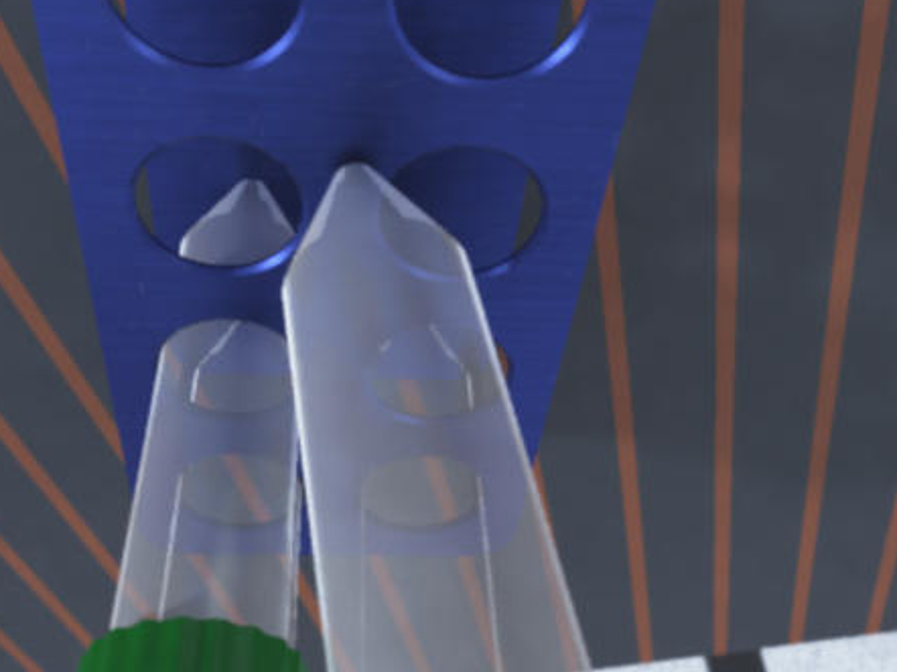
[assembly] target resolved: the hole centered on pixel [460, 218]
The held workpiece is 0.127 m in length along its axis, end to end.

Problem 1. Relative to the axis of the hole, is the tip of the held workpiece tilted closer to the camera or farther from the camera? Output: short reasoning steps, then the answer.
If it were straight, the held workpiece would be seen about 37° from end-on
It's seen about 40° from end-on
Its tail end leans 40 - 37 = 3° farther from the camera, so its tip points closer to the camera
Answer: Closer
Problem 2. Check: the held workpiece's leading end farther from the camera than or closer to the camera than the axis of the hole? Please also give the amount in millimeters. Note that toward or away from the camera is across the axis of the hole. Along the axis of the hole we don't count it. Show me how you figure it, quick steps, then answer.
Tip at (354, 180), hole at (460, 218)
Gap along the axis ≈ 1.7 mm
Pushed straight in, it lands at (354, 173)
Its miss has a component of 51.1 px closer to the camera
Scale that way ≈ 4.8 px/mm
Offset = 51.1 / 4.8 = 10.6 mm
Answer: Closer, 10.6 mm
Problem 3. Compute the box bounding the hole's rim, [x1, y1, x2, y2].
[379, 151, 542, 278]
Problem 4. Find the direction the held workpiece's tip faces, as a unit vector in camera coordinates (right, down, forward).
[-0.17, -0.72, 0.67]
